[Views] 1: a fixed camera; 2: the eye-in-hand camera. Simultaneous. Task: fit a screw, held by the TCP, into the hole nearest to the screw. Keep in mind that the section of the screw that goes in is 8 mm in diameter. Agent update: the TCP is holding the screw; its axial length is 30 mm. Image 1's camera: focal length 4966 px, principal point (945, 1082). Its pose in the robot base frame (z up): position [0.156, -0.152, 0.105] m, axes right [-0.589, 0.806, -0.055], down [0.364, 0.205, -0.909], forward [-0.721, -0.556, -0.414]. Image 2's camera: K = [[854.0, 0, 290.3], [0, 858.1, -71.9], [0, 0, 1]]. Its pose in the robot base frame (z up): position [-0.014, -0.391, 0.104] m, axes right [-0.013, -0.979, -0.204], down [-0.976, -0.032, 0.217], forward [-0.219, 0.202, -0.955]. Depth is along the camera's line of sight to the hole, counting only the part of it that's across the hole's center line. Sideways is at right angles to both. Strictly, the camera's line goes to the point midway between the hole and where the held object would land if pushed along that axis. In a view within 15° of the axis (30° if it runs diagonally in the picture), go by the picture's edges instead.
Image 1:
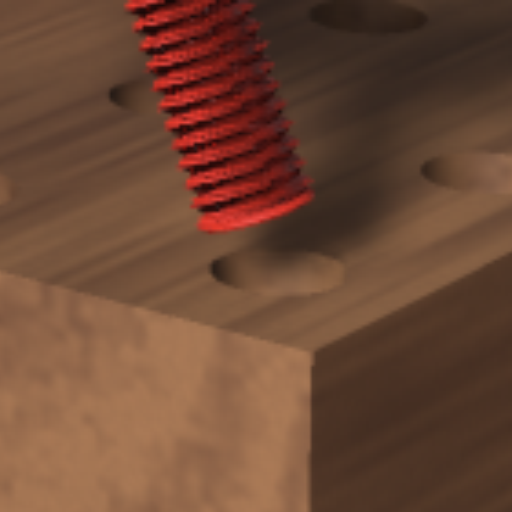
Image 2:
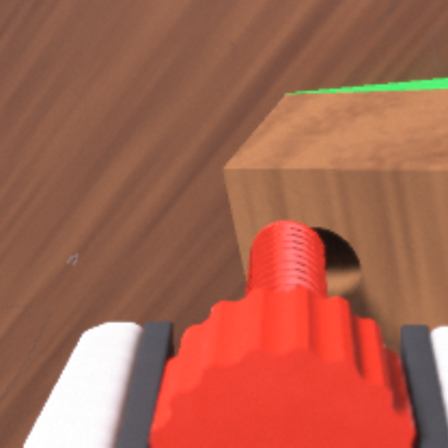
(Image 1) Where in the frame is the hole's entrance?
(279, 271)

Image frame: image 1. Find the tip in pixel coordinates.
(258, 214)

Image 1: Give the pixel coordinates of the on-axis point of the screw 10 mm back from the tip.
(207, 61)

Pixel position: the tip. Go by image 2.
(287, 254)

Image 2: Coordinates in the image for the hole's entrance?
(321, 263)

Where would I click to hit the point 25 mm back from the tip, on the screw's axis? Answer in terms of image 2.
(284, 426)

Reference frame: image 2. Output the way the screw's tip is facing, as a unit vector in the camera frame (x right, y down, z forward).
[0.00, -0.13, 0.99]

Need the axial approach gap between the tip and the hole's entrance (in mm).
5.3 mm

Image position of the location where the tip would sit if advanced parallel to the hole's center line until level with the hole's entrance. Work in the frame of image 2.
(304, 226)

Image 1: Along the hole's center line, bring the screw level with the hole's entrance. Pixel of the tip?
(256, 294)

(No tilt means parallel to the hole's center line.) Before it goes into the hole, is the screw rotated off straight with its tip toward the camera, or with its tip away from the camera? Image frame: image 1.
It's rotated with its tip toward the camera.

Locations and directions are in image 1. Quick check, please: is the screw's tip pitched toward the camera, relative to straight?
Yes

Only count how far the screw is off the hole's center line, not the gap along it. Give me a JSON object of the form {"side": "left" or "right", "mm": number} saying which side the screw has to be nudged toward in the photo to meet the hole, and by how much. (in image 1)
{"side": "right", "mm": 1.4}

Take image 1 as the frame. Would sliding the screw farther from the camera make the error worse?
No

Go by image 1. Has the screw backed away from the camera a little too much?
No

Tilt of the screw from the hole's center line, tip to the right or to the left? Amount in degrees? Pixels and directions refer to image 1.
Right, 19°

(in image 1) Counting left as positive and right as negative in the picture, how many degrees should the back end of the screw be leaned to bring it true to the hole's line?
-19°
